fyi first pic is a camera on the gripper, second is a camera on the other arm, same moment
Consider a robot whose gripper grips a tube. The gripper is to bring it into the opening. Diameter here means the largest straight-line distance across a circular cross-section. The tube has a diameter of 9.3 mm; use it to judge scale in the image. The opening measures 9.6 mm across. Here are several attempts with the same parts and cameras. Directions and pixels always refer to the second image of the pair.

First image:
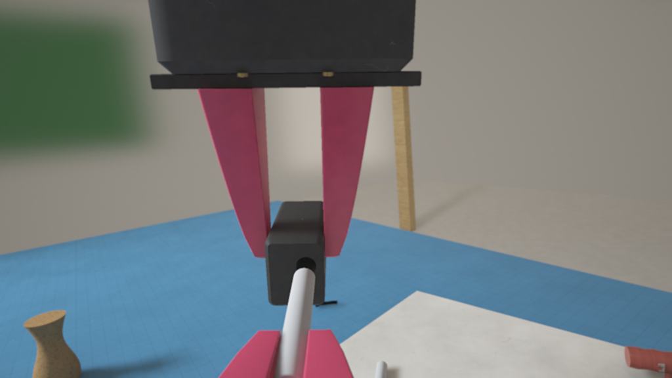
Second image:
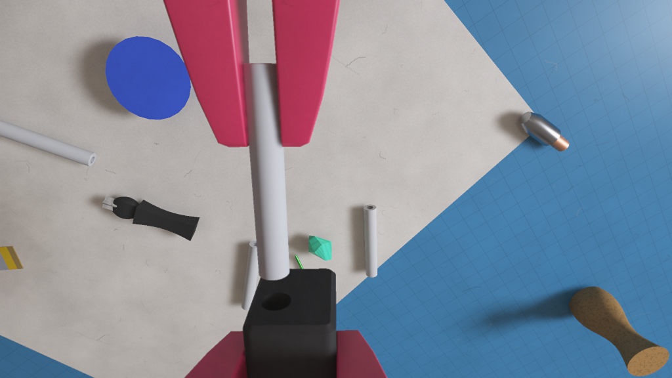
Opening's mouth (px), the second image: (276, 301)

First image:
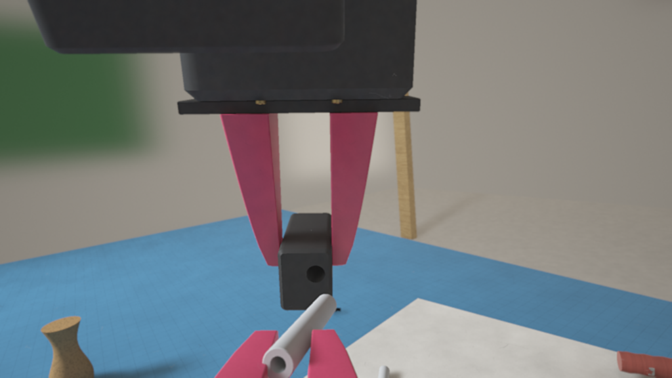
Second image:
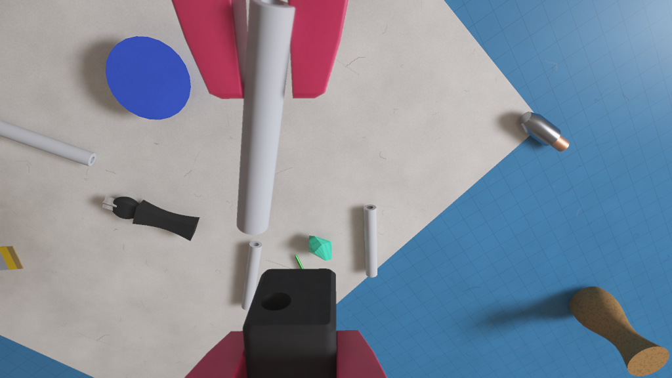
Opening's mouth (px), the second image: (276, 301)

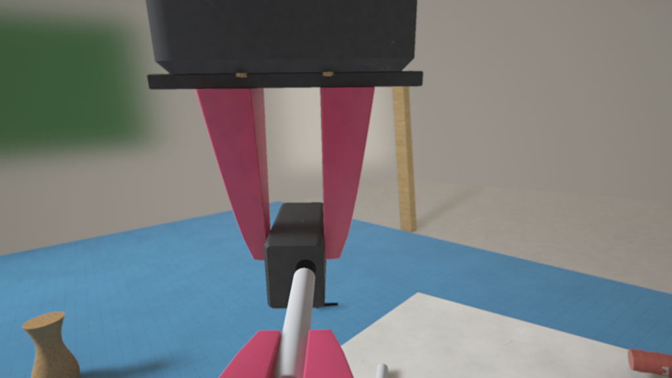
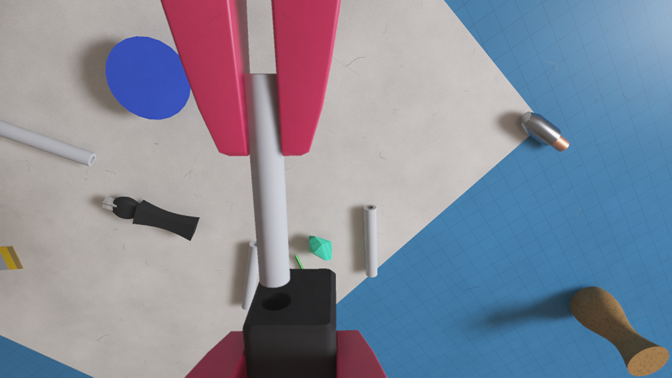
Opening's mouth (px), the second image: (276, 301)

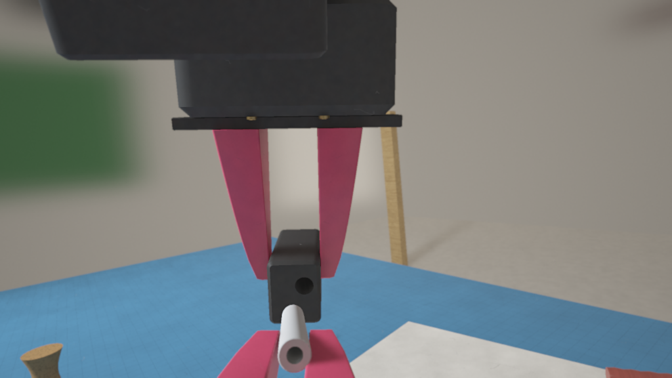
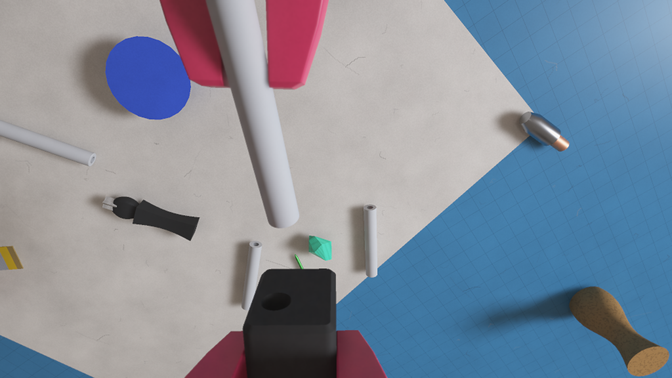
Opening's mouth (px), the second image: (276, 301)
